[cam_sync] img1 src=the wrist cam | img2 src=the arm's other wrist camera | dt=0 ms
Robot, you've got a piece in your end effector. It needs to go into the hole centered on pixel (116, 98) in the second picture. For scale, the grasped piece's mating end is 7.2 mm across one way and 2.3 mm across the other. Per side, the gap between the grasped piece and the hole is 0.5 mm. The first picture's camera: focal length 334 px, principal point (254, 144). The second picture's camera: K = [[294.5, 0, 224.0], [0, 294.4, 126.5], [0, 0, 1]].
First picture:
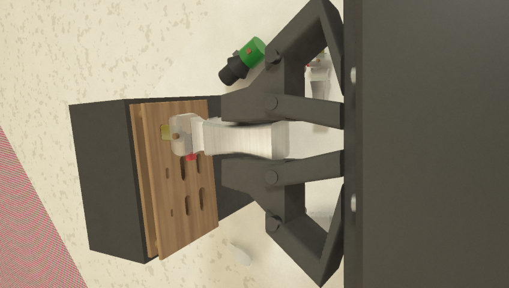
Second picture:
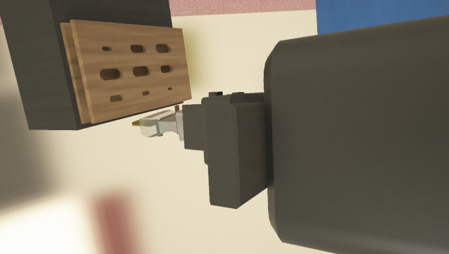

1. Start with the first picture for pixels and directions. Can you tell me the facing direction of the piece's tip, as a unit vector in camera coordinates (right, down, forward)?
[-0.85, -0.06, 0.53]

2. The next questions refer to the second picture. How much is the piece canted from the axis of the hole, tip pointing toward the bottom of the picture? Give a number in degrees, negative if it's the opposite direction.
-1

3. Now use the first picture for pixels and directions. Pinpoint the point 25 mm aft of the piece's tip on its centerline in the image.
(205, 135)

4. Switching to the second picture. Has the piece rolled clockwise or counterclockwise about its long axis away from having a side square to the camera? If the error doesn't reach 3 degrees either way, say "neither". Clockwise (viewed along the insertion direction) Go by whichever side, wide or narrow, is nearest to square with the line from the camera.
counterclockwise

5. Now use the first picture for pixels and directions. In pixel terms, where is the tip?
(162, 132)

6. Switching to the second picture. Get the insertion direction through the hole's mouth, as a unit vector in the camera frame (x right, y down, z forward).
[-0.86, 0.00, 0.52]

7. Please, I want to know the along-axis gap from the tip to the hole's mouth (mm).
13.0 mm

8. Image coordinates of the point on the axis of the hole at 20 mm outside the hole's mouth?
(144, 96)

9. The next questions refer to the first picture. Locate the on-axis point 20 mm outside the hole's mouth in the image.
(193, 131)

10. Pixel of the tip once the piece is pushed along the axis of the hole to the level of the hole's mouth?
(142, 133)

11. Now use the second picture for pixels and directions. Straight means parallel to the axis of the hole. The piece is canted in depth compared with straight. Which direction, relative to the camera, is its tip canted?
Toward the camera

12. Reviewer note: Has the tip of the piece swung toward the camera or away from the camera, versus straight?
The tip has swung 4° toward the camera.

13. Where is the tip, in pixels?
(136, 122)

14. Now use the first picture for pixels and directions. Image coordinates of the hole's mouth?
(162, 132)

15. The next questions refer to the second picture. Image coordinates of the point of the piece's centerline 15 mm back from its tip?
(161, 123)

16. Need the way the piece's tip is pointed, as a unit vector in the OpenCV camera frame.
[-0.89, -0.02, 0.46]

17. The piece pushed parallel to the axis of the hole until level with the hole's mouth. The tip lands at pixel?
(119, 122)

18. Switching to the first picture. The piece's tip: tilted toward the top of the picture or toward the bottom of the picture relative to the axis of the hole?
up

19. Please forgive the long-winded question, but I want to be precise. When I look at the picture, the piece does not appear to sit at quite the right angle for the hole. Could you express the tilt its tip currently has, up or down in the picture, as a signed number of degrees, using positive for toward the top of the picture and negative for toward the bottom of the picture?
+4°
